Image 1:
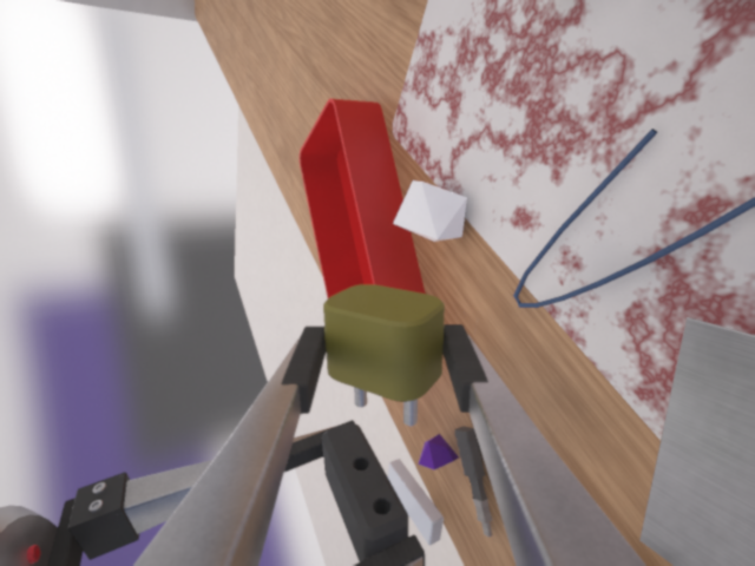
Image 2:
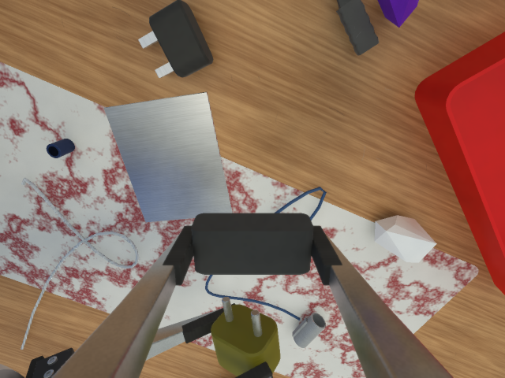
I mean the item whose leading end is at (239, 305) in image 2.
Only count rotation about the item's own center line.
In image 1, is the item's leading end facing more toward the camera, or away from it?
away
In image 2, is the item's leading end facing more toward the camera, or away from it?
toward
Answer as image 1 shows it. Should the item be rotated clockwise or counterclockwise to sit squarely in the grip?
counterclockwise
